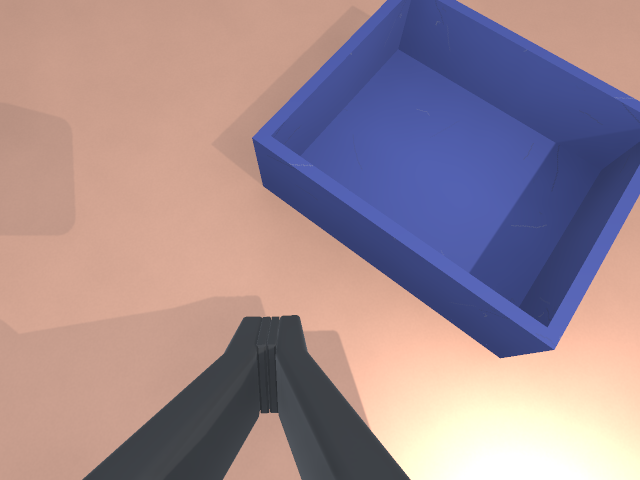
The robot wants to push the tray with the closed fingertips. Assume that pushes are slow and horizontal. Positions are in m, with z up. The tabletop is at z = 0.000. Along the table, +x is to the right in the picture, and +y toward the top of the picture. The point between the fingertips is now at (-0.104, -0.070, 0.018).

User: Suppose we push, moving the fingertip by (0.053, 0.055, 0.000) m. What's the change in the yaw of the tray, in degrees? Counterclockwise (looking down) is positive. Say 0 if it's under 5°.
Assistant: 0

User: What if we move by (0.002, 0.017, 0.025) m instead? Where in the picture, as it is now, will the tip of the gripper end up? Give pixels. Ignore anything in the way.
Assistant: (273, 263)

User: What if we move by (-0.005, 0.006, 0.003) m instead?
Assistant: (254, 322)

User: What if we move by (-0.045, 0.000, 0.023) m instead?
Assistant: (64, 336)

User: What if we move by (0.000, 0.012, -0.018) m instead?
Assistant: (278, 315)
